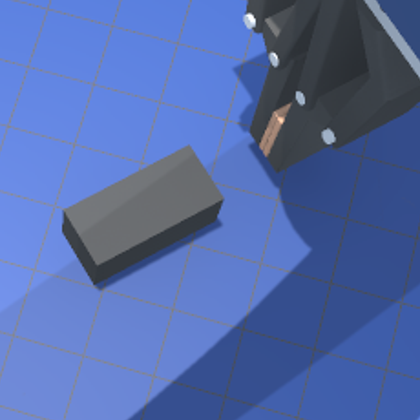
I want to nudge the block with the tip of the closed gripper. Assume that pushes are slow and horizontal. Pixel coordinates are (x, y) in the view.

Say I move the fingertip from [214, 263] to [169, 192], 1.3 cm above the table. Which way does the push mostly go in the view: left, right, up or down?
up

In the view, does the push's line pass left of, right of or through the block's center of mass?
Right of it

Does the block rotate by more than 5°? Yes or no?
Yes
